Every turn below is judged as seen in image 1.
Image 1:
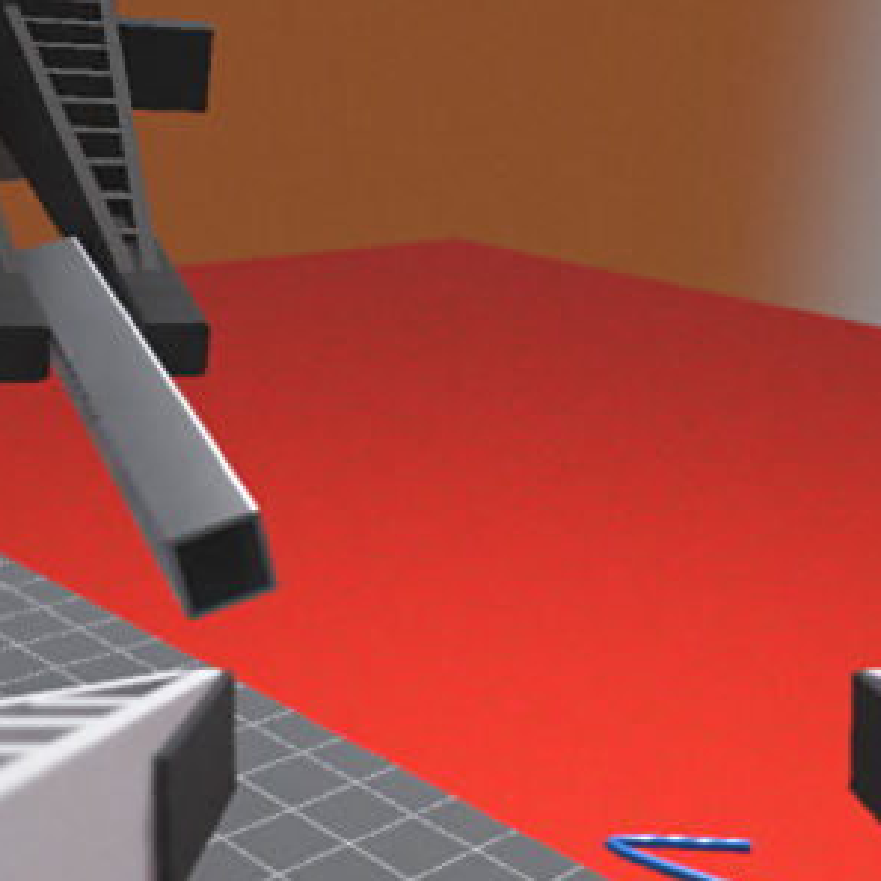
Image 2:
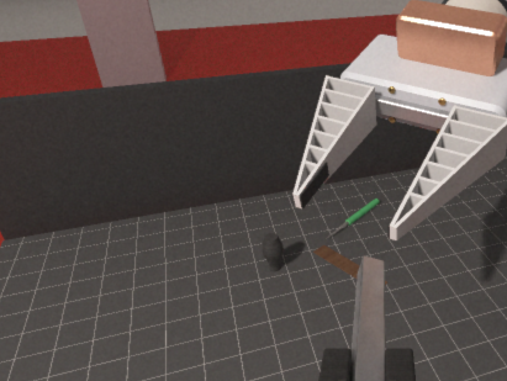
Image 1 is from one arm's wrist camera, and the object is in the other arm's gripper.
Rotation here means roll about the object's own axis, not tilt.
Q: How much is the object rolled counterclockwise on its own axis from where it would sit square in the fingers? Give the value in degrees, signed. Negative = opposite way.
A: 16
